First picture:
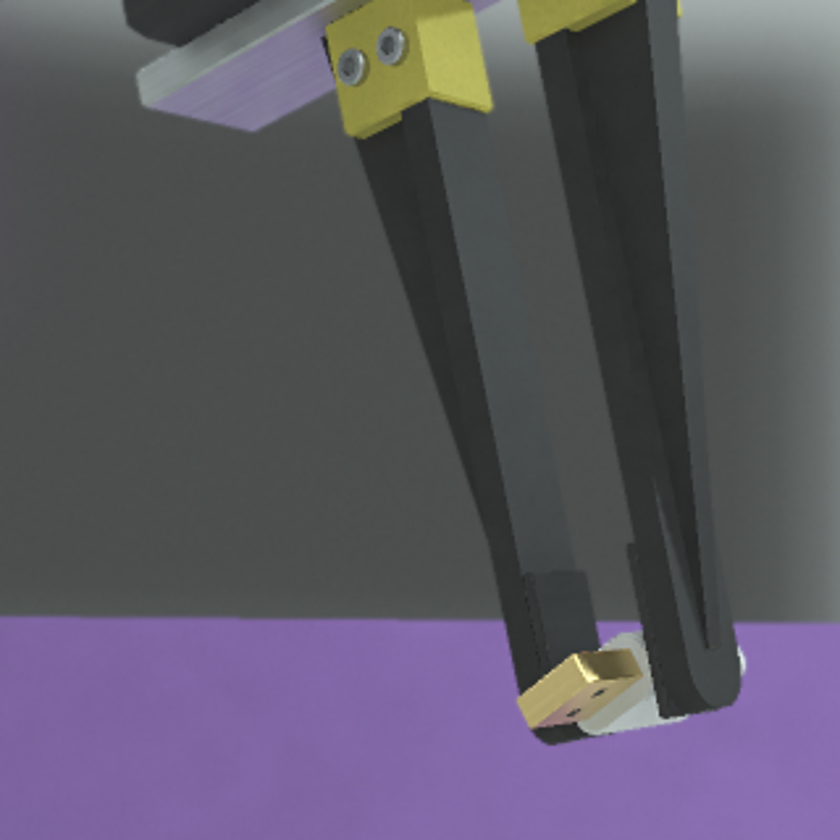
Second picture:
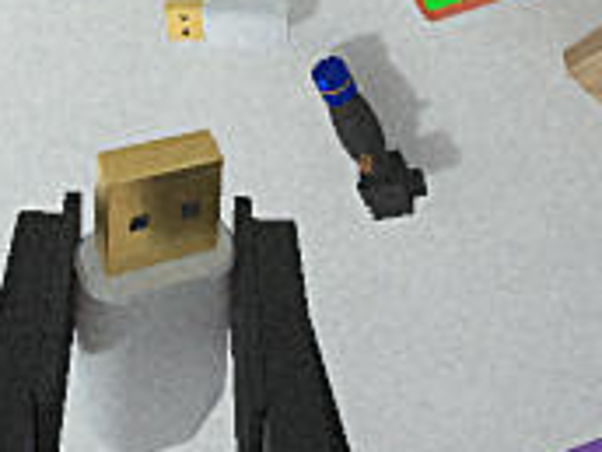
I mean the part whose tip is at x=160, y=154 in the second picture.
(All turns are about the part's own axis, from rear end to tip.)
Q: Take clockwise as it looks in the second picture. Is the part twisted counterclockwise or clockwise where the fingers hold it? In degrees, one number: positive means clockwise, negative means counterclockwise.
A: -20
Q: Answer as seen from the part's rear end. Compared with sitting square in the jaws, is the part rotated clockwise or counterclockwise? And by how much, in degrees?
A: clockwise, 20 degrees
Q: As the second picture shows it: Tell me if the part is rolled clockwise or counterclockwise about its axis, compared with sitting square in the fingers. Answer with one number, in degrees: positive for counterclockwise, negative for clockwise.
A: 20
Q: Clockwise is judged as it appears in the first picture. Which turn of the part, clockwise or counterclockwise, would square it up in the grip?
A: clockwise
